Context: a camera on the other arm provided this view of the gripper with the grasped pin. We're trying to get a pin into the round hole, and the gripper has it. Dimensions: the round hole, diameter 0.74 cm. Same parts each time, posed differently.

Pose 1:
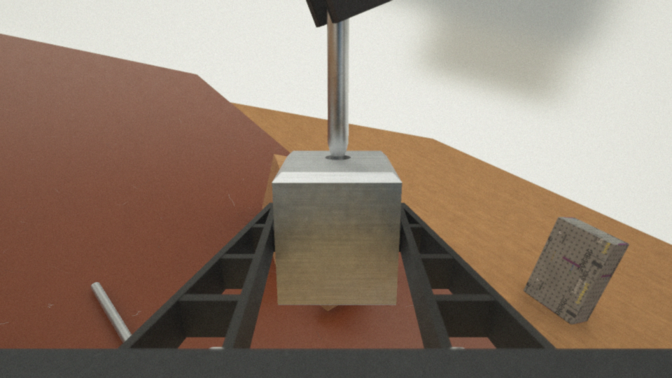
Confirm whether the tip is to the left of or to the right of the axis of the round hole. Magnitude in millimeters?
0.0 mm
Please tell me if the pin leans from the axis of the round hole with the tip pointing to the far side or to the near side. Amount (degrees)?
0 degrees
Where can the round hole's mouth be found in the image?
[338, 157]
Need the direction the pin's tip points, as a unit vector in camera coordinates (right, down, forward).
[0.00, 0.96, 0.29]

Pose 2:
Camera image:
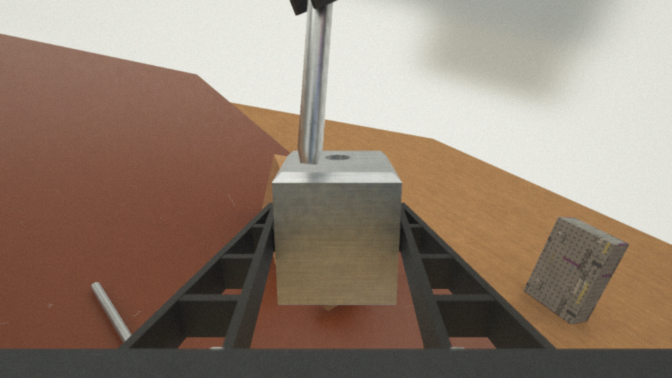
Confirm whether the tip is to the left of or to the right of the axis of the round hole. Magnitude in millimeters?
7.5 mm left
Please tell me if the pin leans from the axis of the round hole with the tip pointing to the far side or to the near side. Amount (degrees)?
15 degrees to the near side
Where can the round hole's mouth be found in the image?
[338, 157]
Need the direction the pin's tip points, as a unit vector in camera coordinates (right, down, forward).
[-0.07, 1.00, 0.03]

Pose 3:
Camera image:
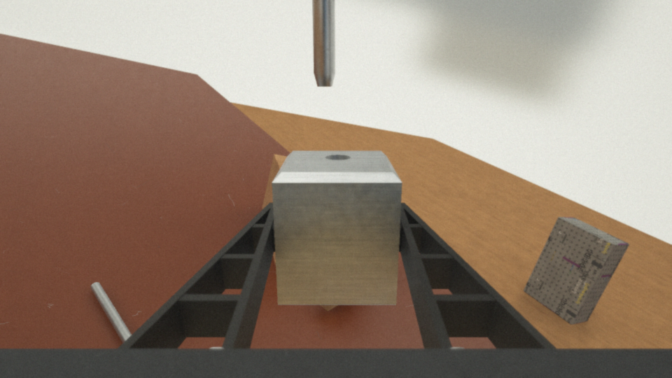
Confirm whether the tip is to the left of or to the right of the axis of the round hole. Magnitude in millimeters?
3.6 mm left
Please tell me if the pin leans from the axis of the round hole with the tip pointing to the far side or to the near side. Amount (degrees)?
1 degree to the far side
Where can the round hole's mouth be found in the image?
[338, 157]
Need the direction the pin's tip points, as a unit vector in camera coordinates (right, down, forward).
[0.01, 0.95, 0.30]

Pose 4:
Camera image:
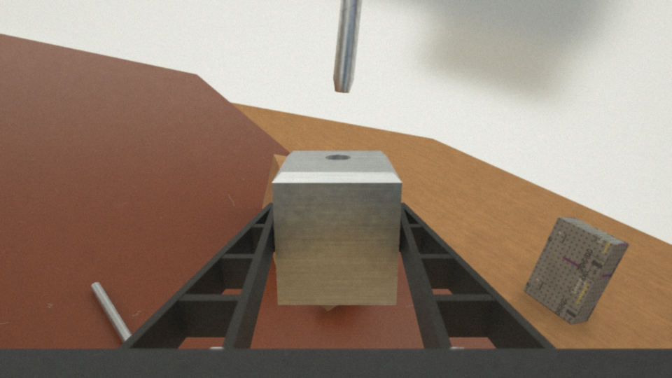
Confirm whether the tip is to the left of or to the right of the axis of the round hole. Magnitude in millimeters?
1.1 mm right
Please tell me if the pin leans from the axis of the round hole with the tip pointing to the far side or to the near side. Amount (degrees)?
9 degrees to the near side
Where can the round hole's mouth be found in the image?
[338, 157]
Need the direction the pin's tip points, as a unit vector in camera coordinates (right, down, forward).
[-0.10, 0.99, 0.14]

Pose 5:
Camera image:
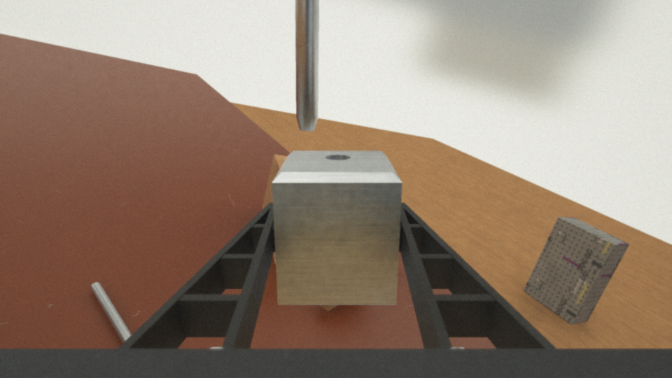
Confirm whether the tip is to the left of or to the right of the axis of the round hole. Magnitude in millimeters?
8.5 mm left
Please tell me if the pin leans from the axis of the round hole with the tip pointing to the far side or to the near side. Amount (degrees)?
3 degrees to the far side
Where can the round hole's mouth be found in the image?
[338, 157]
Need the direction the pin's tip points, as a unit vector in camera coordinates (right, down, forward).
[-0.03, 0.94, 0.34]

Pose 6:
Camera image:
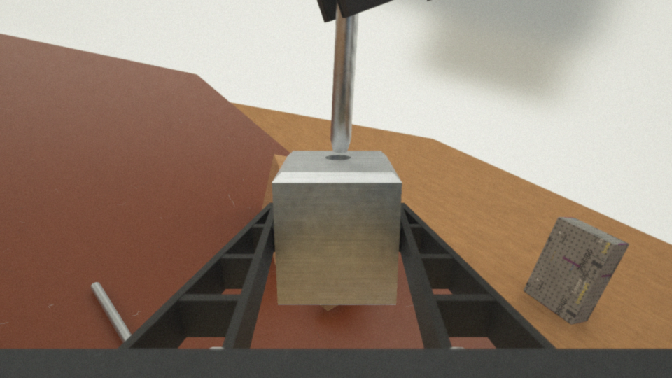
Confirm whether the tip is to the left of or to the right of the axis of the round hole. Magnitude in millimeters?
0.6 mm right
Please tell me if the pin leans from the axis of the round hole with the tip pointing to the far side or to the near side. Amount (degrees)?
4 degrees to the far side
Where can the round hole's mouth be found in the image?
[338, 157]
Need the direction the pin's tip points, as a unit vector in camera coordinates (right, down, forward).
[-0.05, 0.93, 0.36]

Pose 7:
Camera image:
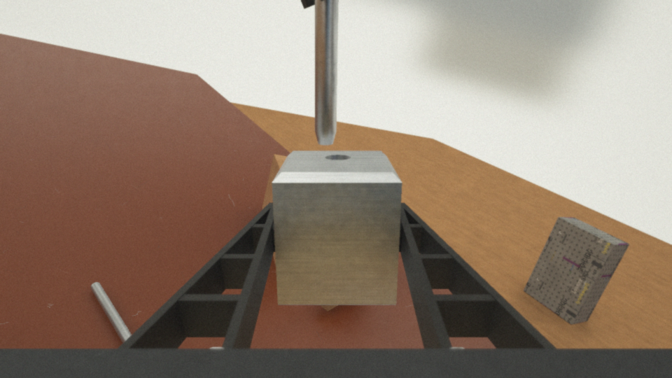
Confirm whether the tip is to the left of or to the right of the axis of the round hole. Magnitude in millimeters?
3.5 mm left
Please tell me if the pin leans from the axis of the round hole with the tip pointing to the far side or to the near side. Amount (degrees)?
3 degrees to the far side
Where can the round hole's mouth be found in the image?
[338, 157]
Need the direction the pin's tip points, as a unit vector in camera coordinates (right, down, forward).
[-0.02, 0.94, 0.34]

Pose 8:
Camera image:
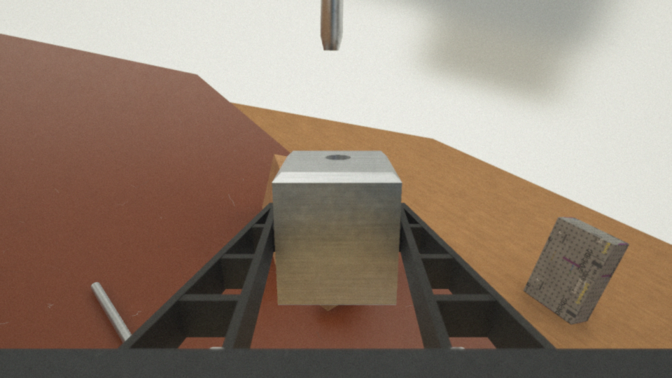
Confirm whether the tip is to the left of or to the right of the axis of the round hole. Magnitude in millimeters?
1.8 mm left
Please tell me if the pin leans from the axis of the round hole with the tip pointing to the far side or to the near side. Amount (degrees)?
2 degrees to the far side
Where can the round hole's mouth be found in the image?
[338, 157]
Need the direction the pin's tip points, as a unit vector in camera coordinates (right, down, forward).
[-0.02, 0.95, 0.32]
